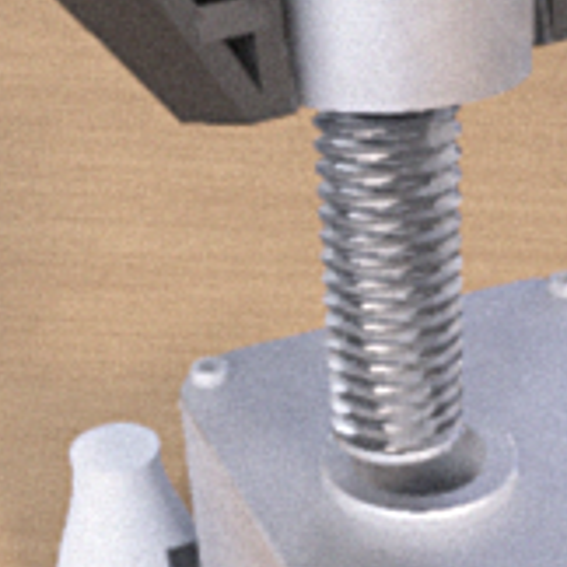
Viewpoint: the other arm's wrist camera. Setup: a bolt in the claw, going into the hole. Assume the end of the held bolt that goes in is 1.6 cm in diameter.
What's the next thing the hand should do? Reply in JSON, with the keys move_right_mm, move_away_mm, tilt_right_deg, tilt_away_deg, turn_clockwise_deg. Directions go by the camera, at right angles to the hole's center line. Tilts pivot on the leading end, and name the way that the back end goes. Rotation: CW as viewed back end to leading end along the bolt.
{"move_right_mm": 2.6, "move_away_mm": 1.9, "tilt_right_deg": 1, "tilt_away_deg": -5, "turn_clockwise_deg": 0}
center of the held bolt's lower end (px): (397,432)
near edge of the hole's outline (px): (420,496)
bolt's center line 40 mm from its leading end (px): (386,101)
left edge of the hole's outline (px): (350,455)
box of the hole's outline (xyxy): [350, 415, 488, 496]
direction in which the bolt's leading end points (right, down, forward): [0.02, 0.87, 0.50]
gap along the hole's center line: 0.46 cm
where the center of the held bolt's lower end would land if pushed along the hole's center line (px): (398,463)
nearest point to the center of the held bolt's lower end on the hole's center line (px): (419,423)
